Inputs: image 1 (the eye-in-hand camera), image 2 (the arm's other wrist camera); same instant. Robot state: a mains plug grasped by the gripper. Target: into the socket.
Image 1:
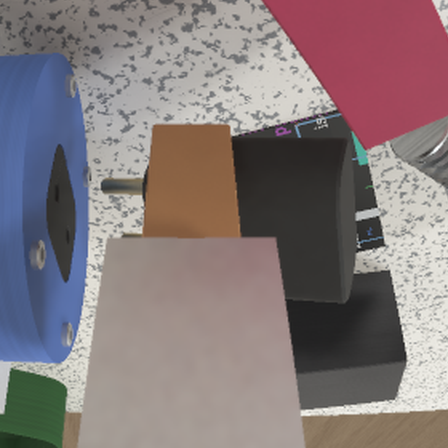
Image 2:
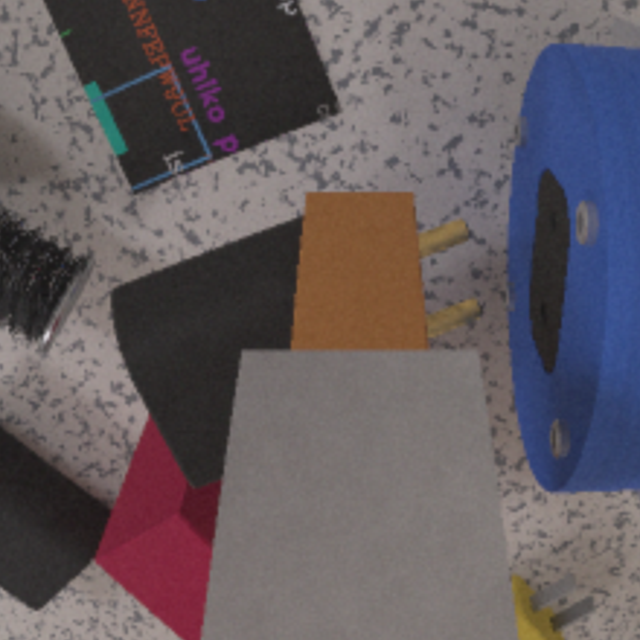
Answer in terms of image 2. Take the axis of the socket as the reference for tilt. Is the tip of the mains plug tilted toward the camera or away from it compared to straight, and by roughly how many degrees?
Away from the camera, 8°
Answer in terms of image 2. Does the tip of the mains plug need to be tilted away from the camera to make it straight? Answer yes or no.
no
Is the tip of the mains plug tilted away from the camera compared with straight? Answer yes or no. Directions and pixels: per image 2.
yes
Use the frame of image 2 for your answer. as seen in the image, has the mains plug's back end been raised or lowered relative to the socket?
it's been lowered.
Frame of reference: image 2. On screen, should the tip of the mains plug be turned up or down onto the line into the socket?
down
